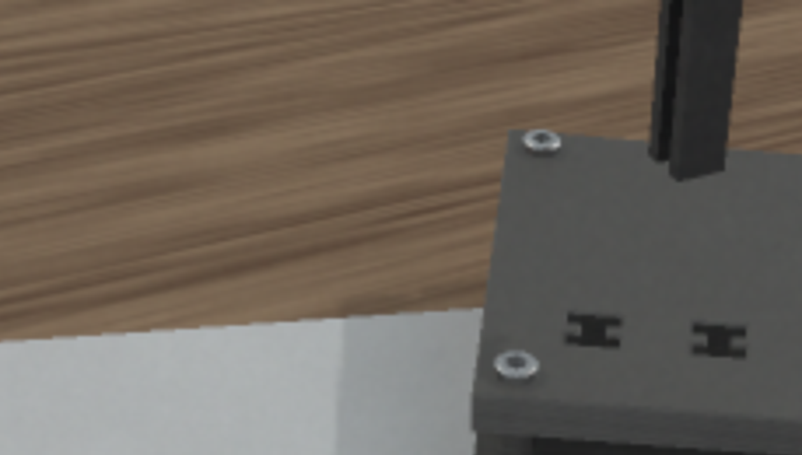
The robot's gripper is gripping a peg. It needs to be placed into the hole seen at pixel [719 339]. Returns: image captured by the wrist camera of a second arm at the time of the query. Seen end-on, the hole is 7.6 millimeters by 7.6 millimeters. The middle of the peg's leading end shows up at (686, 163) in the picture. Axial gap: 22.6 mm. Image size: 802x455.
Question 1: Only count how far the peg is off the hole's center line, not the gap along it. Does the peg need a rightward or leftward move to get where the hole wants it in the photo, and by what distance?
Rightward, 6.9 mm
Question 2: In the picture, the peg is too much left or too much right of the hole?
Too much left
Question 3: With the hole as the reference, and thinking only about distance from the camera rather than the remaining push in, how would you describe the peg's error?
Further from the camera than the target
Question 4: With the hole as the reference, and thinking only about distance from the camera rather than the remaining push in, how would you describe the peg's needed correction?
Closer to the camera
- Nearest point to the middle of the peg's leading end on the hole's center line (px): (737, 187)
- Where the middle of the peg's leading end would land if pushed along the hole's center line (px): (671, 315)
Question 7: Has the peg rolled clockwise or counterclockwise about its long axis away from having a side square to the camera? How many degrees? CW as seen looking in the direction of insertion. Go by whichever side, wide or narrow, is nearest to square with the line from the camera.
Hard to tell from this view: somewhere between 30° counterclockwise and 58° counterclockwise. A closer look or another angle would help.
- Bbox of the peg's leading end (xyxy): [649, 146, 723, 181]
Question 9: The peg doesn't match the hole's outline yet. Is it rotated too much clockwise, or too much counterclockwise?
It's rotated too much counterclockwise.
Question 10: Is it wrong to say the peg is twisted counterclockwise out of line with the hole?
No
